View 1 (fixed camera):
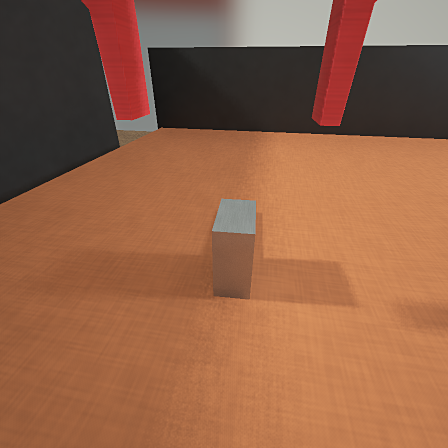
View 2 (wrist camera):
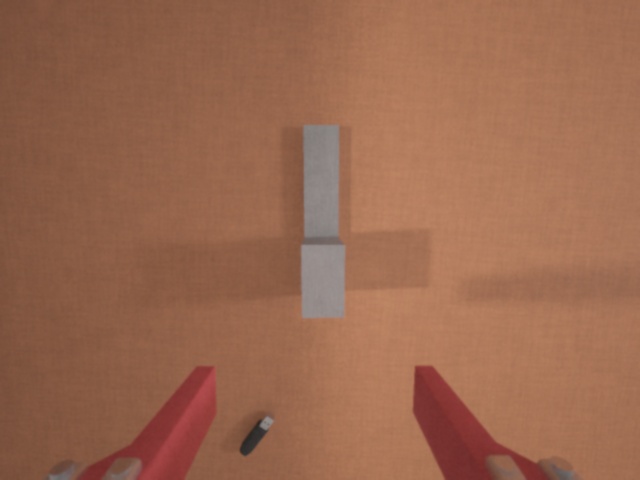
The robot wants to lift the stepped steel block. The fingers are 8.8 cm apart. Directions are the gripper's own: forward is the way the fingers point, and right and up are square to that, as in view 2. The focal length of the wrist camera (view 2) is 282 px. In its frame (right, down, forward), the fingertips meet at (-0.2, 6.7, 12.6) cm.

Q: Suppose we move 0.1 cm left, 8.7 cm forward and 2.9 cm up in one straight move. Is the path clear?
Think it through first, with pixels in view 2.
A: Path of the gripper's tip: (315, 389) to (314, 279)
Height above the table: 13.5 cm to 4.8 cm
Nothing is in the way.
Answer: Yes.

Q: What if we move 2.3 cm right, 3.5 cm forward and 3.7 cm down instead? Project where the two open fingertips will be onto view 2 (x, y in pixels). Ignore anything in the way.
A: (278, 411) and (429, 411)

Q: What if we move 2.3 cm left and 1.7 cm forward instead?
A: (182, 369) and (357, 368)
